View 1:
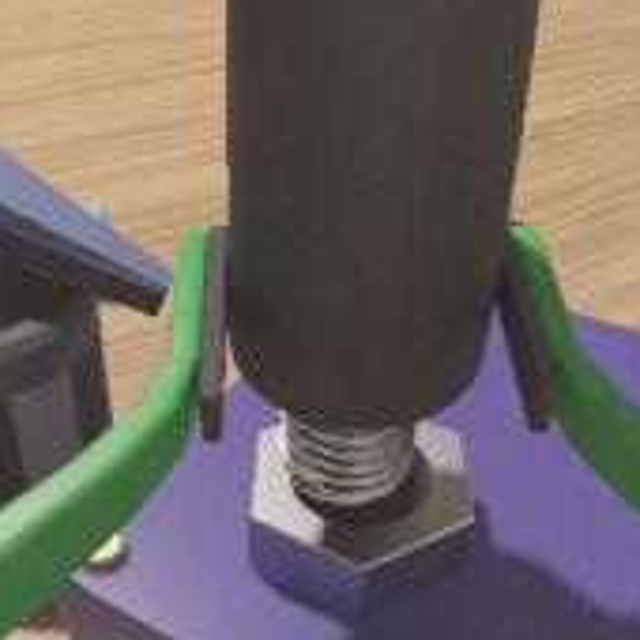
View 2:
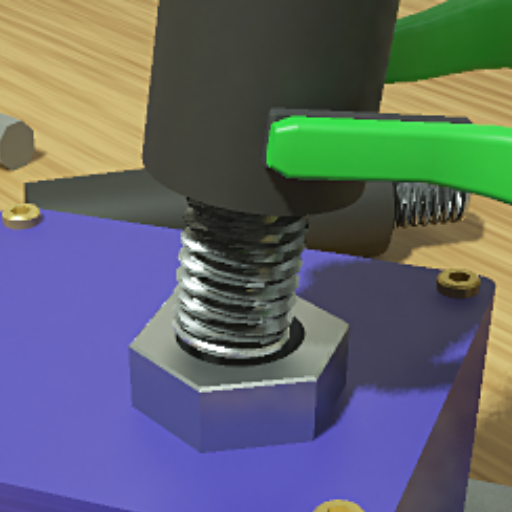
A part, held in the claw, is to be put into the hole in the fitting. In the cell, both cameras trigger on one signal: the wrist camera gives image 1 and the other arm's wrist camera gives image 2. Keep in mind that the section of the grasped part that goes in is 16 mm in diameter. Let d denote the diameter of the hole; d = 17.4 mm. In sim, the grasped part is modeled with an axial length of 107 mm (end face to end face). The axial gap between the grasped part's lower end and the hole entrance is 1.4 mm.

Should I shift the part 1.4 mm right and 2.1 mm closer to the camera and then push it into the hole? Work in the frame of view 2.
No. That move goes the wrong way. Swing the part's top 8° left and 2° closer to the camera, pivoting on its lower end. Shift the part 1.4 mm right and 2.1 mm farther from the camera. Then push it straight in.
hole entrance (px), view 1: (361,474)
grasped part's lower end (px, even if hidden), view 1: (346,456)
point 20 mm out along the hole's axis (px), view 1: (370,345)
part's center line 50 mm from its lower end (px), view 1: (375,103)
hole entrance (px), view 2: (239,332)
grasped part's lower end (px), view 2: (229,331)
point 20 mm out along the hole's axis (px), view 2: (240,188)
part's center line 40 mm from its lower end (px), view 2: (277,10)
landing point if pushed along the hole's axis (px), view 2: (229,340)
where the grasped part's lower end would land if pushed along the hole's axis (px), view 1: (345,464)
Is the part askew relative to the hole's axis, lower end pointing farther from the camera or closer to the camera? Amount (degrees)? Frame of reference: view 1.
farther, 8°
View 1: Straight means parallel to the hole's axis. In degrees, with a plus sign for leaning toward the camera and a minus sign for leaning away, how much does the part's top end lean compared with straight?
+8°
